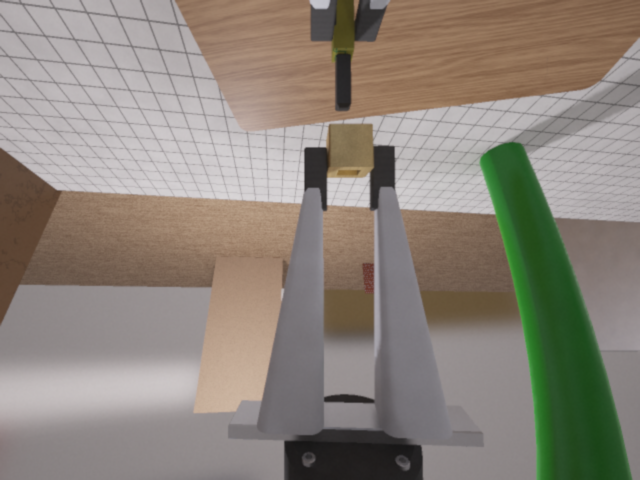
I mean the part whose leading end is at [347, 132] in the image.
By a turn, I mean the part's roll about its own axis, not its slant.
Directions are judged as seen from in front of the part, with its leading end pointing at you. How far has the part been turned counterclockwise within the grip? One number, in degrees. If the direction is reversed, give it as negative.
4

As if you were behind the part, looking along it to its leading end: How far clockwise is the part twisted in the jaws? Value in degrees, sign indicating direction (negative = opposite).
4

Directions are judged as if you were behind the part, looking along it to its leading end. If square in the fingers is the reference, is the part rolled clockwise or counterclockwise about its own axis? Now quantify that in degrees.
clockwise, 4 degrees

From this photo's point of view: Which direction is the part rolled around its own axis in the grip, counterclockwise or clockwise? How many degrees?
clockwise, 4 degrees
